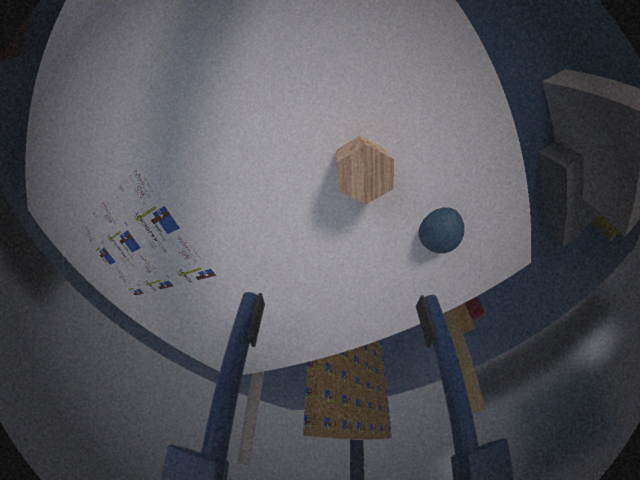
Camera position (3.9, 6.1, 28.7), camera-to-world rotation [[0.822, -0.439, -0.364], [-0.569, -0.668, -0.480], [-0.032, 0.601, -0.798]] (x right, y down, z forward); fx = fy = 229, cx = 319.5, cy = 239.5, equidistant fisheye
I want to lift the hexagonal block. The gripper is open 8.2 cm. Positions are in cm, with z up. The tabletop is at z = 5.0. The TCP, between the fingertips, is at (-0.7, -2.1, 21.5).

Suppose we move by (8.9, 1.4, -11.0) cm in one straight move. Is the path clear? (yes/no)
yes

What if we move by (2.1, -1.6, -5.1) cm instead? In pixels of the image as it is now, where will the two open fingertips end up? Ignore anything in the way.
(317, 242) and (430, 244)

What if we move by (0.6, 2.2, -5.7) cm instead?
(267, 208) and (391, 211)

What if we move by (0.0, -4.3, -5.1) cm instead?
(316, 277) and (416, 277)

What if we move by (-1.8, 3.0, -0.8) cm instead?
(208, 265) and (363, 271)
